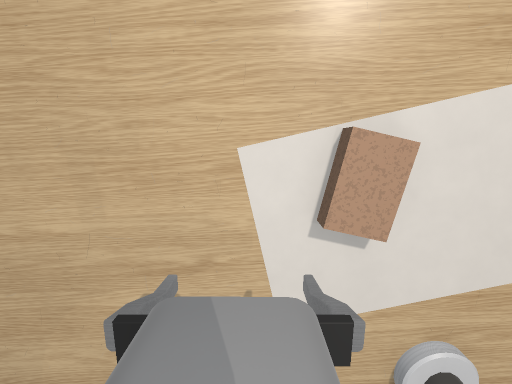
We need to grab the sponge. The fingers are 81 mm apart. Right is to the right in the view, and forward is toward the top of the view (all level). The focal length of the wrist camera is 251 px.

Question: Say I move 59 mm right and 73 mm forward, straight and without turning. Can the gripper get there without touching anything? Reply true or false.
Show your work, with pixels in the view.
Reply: Path of the gripper's tip: [240, 282] to [339, 170]
Height above the table: 114 mm to 114 mm
Nothing is in the way.
Answer: true

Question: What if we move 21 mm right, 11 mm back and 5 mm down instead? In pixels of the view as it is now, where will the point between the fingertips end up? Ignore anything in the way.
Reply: [272, 293]

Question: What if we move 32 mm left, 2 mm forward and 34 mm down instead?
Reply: [201, 256]

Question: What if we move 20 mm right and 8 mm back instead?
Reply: [270, 294]

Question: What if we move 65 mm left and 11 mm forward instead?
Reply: [138, 267]

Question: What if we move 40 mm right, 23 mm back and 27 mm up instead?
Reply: [309, 347]

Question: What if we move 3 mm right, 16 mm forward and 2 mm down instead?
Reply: [245, 257]

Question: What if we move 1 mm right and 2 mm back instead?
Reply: [241, 285]
